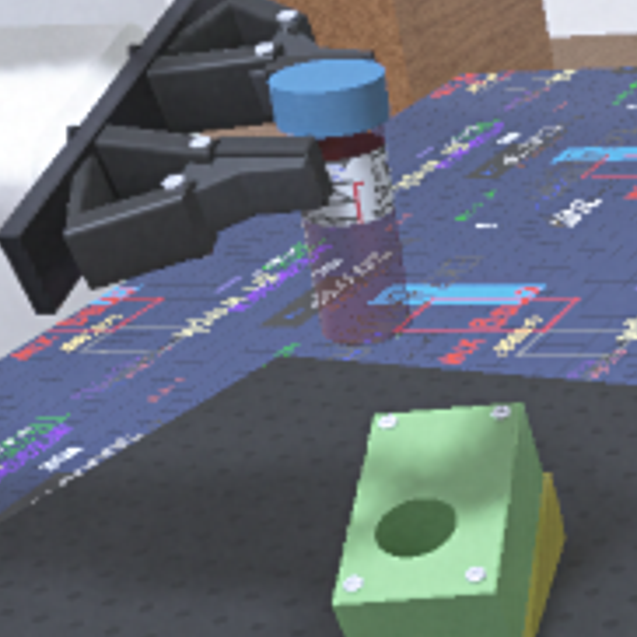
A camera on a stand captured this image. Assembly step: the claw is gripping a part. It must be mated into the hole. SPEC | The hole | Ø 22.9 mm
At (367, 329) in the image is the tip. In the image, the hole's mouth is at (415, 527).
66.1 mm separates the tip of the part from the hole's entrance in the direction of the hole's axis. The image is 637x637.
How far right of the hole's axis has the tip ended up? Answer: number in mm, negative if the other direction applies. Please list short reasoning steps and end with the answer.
Tip at (367, 329), hole at (415, 527)
Gap along the axis ≈ 66.1 mm
Pushed straight in, it lands at (433, 521)
Its miss has a component of 18.7 px right
Scale that way ≈ 3.73 px/mm
Offset = 18.7 / 3.73 = 5.0 mm
Answer: 5.0
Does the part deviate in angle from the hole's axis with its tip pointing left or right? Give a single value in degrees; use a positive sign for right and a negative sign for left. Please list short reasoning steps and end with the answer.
Tip at (367, 329)
50 mm back along its center line: (335, 128)
If it were straight, that would be at (306, 154)
The difference has a component of 36.0 px right
At about 4.42 px/mm, that's 36.0 / 4.42 = 8.1 mm
Its rear end leans asin(8.1 / 50) = 9° that way, so its tip points left
Answer: -9
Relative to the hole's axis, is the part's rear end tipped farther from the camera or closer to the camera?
Farther
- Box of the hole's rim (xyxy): [374, 498, 457, 557]
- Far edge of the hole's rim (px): (406, 501)
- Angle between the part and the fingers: 93°
